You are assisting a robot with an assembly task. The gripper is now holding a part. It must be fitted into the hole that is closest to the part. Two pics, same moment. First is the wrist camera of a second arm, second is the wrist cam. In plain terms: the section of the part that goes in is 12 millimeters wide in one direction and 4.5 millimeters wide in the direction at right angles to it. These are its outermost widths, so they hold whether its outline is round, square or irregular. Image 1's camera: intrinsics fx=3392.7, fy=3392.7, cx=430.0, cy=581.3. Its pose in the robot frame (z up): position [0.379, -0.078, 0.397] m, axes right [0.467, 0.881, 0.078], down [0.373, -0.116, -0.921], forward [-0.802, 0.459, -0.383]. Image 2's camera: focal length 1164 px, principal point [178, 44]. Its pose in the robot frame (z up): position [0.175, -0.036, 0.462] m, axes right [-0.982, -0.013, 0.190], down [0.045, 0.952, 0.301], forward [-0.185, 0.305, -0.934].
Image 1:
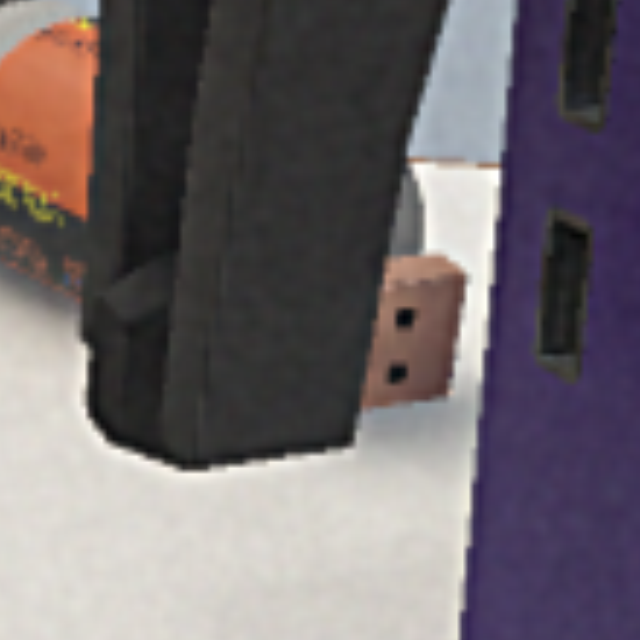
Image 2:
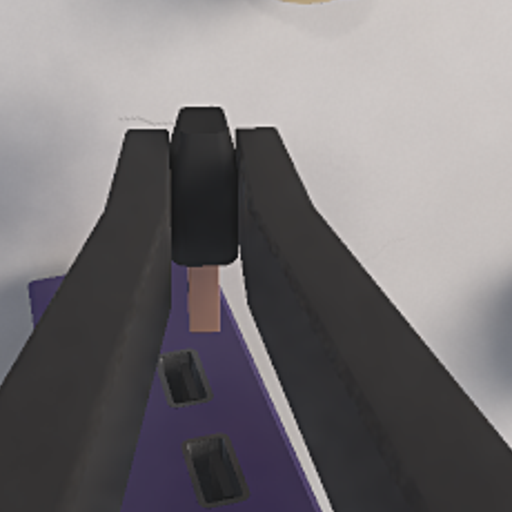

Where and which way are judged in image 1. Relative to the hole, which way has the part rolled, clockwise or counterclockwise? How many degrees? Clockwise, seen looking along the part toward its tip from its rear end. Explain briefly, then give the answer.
Across its tip, its midline runs from [438, 386] to [457, 262]
Matched to the hole, that would run from [444, 391] to [451, 258]
So it's rolled about 10° clockwise
=> 10 degrees clockwise
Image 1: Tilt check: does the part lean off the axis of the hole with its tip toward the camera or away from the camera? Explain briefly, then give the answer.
If it were straight, the part would be seen about 56° from end-on
It's seen about 62° from end-on
Its rear end leans 62 - 56 = 6° away from the camera, so its tip points toward the camera
=> Toward
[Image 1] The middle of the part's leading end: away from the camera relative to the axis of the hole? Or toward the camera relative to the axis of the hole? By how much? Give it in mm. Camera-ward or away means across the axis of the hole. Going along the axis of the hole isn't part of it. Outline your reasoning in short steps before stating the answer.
Image 1: tip at [447, 325], hole at [563, 294]
Image 2: tip at [203, 313], hole at [183, 377]
Let g be the gap along the axis, d the offset away from image 1's camera, and s the offset downward in image 1
s ≈ 1.2 mm
In image 1 it looks 10.1 mm out along the axis: 0.81 g + 0.58 d = 10.1
In image 2 it looks 4.1 mm across the axis (right is positive): 0.87 d - 0.49 s = 4.1
Solving: g = 8.6 mm, d = 5.4 mm
=> 5.4 mm away
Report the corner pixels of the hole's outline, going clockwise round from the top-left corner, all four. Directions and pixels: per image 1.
[552, 215], [588, 232], [574, 374], [539, 355]
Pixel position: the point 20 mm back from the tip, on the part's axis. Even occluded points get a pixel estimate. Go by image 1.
[236, 353]
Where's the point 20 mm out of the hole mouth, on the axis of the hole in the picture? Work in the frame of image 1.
[366, 321]
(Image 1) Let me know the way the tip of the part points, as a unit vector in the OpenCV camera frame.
[0.87, -0.15, 0.46]
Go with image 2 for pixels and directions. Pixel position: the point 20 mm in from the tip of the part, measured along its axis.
[202, 193]
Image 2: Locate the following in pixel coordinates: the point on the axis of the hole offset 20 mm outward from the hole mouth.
[171, 262]
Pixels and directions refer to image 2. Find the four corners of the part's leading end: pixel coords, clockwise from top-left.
[187, 294], [215, 294], [219, 332], [189, 333]
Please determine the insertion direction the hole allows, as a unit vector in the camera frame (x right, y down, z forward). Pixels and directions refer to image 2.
[0.09, 0.94, 0.32]
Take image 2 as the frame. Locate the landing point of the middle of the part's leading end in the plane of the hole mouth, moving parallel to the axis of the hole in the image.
[207, 360]
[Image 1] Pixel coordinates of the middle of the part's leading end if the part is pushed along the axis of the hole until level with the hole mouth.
[529, 314]
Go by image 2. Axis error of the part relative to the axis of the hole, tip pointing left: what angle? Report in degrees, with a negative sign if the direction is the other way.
5
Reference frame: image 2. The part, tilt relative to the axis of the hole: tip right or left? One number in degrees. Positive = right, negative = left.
-5
